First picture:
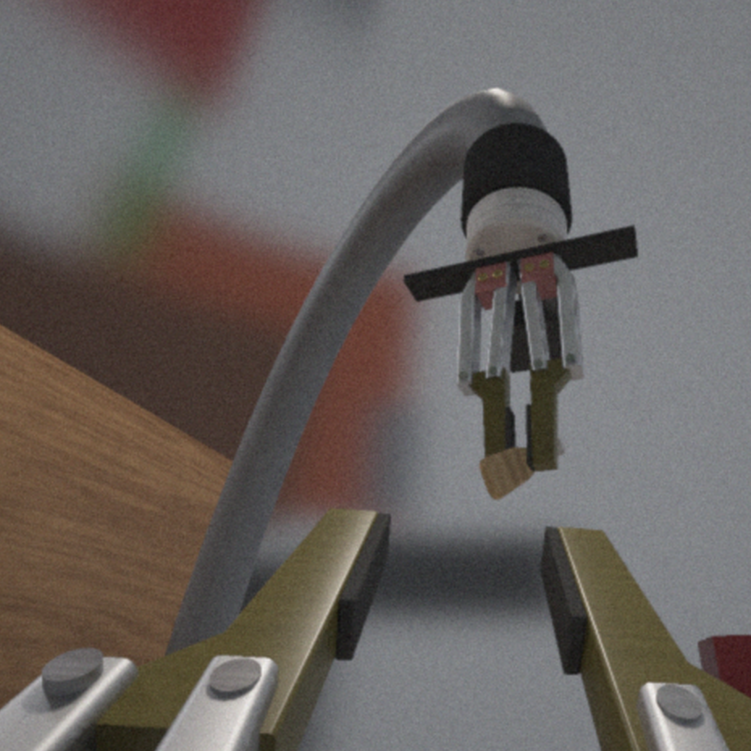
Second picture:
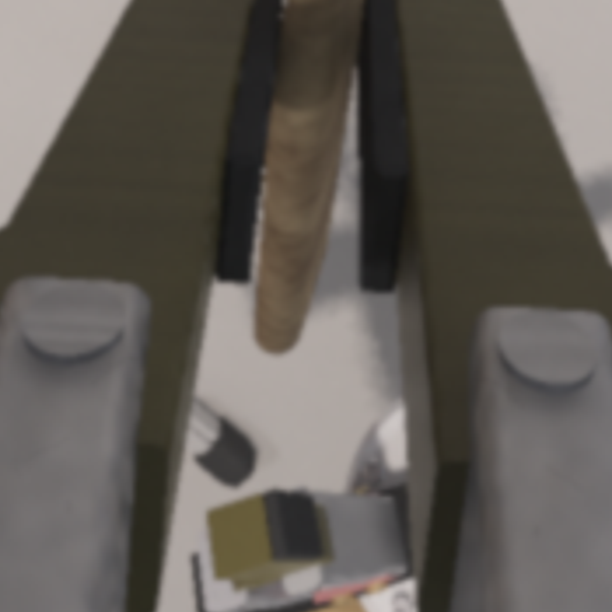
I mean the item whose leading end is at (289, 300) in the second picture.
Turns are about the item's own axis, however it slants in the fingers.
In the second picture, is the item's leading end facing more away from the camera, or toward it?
Away
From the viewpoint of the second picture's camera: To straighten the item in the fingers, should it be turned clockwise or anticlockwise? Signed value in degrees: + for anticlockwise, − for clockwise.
13
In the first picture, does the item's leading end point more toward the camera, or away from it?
Toward
